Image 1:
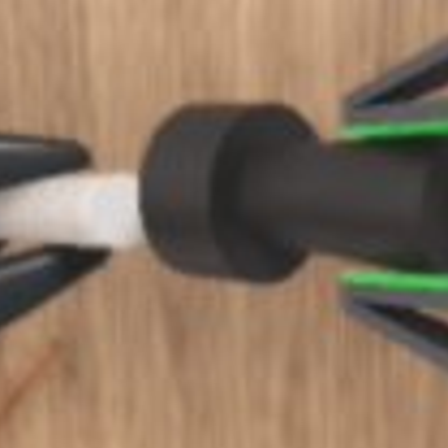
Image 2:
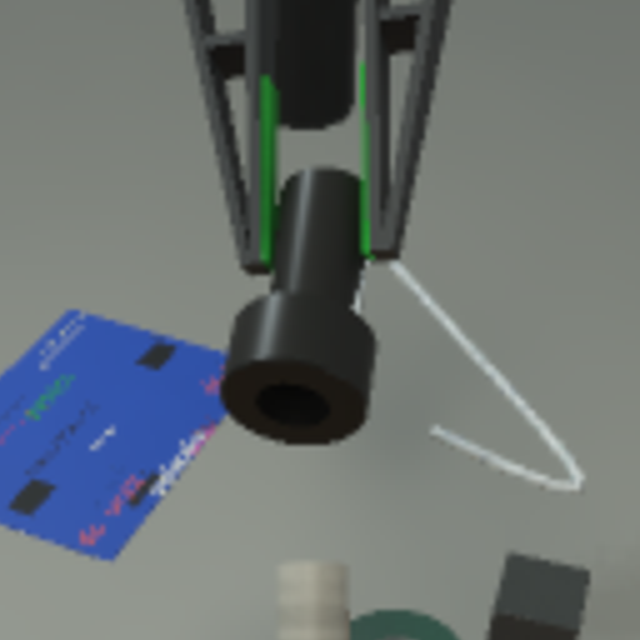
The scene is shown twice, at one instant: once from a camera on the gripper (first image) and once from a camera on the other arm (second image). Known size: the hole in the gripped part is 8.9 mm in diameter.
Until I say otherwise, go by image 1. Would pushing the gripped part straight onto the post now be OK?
Not yet. Swing the gripped part's tail end 3° toward the top of the picture and 20° toward the viewer, pivoting on its leading end. Move the gripped part 2.3 mm toward the bottom of the picture. Then guide it straight on.
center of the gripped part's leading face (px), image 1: x=197, y=188
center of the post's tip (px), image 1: x=123, y=210
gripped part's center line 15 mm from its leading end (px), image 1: x=313, y=197
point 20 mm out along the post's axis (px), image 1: x=202, y=211
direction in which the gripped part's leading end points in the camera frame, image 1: [-0.62, -0.06, 0.78]
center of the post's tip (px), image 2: x=312, y=566
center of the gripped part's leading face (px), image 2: x=292, y=406
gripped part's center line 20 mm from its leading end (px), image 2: x=316, y=274
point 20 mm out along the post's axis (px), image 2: x=312, y=398
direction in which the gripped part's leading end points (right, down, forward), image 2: [-0.14, 0.88, -0.45]
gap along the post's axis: 19.2 mm
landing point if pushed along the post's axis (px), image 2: x=293, y=566
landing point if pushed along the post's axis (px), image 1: x=122, y=190

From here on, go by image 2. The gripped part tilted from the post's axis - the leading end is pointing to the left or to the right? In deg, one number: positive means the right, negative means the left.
-9

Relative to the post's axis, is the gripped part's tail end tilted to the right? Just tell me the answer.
yes

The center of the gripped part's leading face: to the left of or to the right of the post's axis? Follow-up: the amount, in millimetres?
2.3 mm left

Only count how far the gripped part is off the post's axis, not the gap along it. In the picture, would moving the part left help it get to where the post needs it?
No
